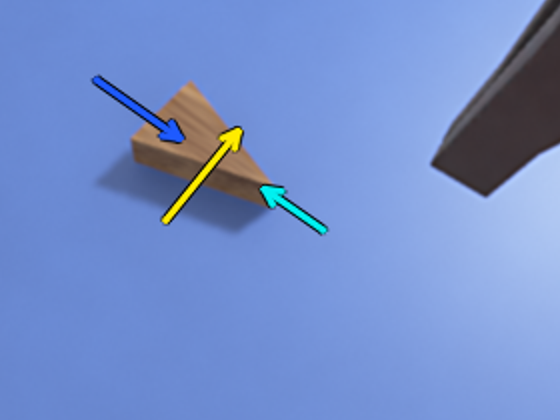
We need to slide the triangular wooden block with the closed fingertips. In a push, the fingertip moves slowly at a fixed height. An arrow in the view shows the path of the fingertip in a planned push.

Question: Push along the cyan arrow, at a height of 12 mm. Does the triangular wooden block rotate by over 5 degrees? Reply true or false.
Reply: false
